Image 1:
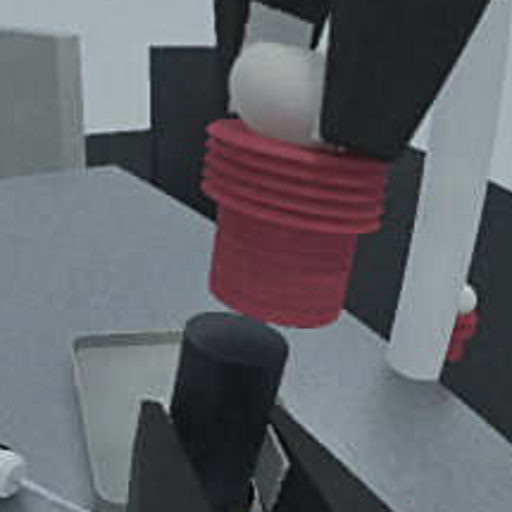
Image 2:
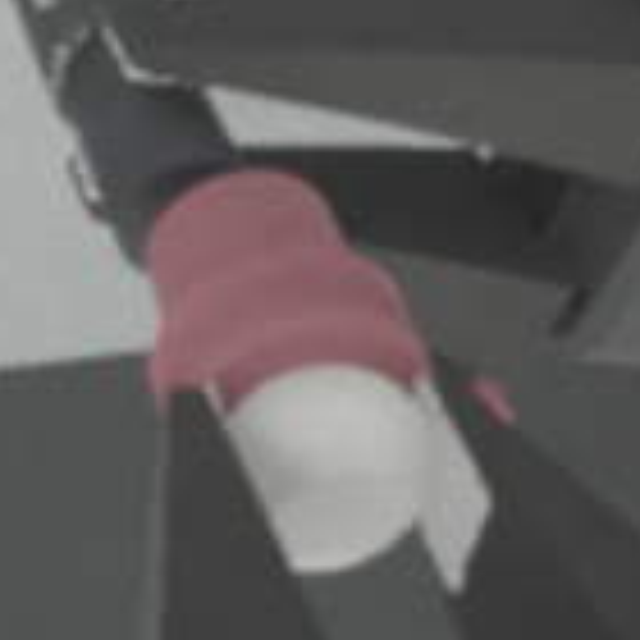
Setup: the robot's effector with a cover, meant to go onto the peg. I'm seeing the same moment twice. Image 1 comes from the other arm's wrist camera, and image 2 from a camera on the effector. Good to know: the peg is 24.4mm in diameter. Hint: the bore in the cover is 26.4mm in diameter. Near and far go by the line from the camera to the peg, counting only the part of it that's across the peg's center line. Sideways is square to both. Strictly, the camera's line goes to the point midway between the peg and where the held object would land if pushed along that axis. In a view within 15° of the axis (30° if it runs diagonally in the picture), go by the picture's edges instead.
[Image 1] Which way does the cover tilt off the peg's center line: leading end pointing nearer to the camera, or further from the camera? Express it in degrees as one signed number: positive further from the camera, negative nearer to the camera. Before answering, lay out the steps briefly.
If it were straight, the cover would be seen about 67° from end-on
It's seen about 69° from end-on
Its tail end leans 69 - 67 = 2° further from the camera, so its leading end points nearer to the camera
Answer: -2
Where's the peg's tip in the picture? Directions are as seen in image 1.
(237, 337)
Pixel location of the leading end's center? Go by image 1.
(274, 297)
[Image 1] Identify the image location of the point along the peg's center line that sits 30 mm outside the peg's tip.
(262, 209)
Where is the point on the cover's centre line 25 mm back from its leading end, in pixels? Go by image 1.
(293, 184)
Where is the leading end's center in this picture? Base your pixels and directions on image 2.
(239, 246)
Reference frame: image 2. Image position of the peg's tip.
(189, 222)
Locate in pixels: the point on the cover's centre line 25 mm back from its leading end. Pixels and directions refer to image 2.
(284, 365)
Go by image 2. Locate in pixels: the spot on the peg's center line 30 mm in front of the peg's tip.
(244, 355)
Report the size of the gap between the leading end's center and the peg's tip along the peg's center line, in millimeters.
11.7
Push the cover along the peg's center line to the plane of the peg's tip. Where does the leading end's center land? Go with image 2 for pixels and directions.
(217, 198)
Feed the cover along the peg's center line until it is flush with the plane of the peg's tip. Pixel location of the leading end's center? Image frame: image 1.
(263, 345)
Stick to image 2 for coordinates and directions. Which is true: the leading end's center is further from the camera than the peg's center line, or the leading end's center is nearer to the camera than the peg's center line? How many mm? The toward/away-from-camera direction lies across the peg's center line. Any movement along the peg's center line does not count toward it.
2.3 mm nearer
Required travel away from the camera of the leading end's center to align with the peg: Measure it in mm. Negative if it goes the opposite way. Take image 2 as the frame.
2.3
